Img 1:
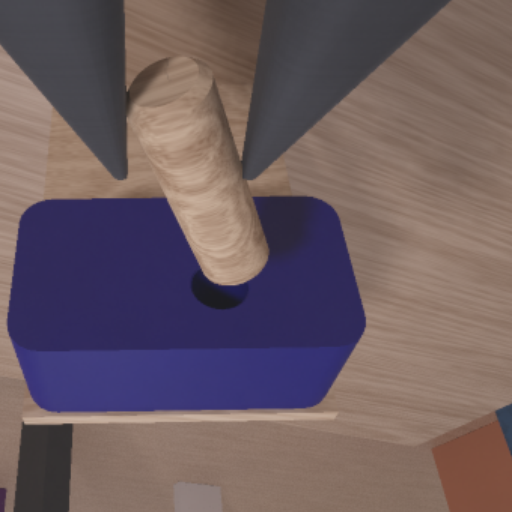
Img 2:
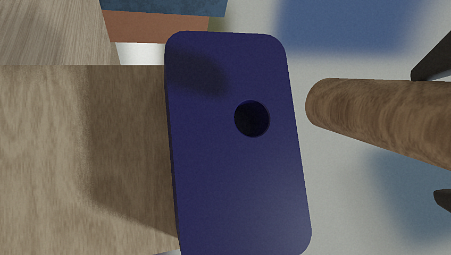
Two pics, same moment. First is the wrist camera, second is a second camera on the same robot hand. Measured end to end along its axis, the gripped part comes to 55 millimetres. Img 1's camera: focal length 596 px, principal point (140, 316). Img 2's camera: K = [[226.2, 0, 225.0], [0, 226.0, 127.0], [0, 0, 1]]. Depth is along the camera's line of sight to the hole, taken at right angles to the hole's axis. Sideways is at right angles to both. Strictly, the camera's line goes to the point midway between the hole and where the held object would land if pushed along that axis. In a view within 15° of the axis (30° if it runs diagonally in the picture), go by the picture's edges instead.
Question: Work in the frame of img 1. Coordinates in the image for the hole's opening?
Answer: (220, 284)

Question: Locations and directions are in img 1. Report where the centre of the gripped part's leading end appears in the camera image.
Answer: (235, 261)

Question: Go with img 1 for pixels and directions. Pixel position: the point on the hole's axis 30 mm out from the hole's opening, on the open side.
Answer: (233, 216)

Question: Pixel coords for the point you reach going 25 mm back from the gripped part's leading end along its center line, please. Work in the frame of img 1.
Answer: (208, 194)

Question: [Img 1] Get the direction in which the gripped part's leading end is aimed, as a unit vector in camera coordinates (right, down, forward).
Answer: [0.36, 0.50, 0.79]

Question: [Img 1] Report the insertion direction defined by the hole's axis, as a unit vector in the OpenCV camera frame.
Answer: [0.00, 0.55, 0.84]

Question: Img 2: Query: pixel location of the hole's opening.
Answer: (252, 118)

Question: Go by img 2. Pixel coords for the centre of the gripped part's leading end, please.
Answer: (322, 102)

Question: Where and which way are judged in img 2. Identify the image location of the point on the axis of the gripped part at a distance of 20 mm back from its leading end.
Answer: (373, 111)

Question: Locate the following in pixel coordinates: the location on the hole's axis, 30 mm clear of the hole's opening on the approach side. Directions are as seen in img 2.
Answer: (286, 102)

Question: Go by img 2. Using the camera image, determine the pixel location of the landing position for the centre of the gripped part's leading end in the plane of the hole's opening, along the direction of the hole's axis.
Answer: (280, 117)

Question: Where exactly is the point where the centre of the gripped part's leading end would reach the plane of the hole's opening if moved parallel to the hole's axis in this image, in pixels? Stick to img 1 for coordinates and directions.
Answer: (222, 324)

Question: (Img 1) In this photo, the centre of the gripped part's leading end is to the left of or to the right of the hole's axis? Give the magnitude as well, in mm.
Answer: 2.9 mm right

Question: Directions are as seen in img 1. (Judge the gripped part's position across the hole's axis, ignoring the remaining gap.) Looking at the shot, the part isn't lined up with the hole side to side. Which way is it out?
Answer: Right

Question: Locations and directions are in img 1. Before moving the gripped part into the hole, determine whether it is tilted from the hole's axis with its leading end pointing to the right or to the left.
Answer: right

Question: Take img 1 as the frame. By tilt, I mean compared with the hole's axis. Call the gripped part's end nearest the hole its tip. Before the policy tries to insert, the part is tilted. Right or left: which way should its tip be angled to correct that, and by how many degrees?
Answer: Left, 20.3 degrees

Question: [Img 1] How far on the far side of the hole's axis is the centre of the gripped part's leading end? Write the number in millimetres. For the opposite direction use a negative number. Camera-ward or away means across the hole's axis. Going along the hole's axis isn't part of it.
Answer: -14.1

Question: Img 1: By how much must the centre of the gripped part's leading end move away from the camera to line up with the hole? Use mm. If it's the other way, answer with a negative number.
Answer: 14.1

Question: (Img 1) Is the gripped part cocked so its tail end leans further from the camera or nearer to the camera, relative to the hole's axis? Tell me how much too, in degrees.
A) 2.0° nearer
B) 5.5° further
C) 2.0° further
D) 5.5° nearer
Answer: D

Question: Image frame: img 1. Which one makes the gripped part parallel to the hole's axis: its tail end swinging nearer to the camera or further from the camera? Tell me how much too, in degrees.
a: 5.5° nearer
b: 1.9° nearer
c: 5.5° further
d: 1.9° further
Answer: c
